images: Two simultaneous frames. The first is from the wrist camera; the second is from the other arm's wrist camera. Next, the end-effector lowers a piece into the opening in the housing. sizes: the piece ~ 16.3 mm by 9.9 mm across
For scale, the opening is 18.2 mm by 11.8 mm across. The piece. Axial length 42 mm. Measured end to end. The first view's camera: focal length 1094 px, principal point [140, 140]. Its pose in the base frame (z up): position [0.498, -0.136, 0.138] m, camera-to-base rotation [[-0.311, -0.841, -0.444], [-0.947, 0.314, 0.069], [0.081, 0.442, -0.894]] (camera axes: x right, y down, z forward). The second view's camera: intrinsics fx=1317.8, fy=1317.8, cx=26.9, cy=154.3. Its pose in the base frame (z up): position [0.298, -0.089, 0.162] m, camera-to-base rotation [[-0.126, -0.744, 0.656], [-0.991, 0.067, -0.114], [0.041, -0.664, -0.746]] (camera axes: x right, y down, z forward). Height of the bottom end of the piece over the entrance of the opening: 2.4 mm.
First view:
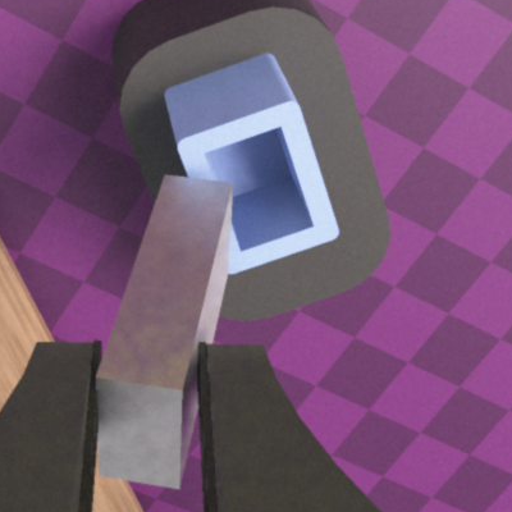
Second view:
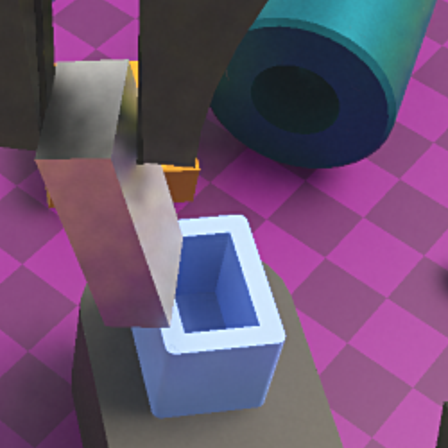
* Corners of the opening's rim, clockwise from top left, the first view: [204, 153], [281, 126], [314, 226], [240, 251]
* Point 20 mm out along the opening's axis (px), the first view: [287, 263]
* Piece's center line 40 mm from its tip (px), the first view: [141, 424]
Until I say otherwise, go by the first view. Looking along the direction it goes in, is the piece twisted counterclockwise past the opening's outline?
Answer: No.
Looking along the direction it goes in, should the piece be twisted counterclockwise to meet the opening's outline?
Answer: Yes.
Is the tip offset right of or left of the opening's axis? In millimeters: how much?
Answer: Left, 10.4 mm
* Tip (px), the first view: [197, 224]
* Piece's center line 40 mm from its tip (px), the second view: [85, 116]
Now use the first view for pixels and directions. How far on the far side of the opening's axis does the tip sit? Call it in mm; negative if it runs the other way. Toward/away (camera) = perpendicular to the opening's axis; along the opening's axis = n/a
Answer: 0.9
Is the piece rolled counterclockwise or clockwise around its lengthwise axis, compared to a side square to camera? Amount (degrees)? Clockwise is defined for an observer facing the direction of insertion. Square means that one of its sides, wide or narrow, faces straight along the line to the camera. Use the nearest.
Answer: Counterclockwise, 11°
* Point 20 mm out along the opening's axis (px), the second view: [227, 198]
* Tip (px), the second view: [144, 280]
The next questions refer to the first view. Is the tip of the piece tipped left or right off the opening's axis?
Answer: Right
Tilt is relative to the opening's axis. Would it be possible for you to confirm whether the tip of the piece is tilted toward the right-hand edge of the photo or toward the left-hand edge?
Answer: It is tilted toward the right-hand edge.
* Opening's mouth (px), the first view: [260, 190]
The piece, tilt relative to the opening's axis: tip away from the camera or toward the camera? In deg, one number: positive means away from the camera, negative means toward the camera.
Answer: -1
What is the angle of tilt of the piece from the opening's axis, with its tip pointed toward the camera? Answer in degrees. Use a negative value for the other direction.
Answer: 1
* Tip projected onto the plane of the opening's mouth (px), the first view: [195, 216]
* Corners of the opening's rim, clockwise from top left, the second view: [158, 238], [230, 231], [260, 325], [184, 333]
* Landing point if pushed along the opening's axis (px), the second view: [143, 290]
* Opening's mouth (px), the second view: [208, 281]
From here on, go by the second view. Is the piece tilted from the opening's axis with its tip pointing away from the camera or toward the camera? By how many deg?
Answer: Away, 7°
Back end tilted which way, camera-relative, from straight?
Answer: Toward the camera.
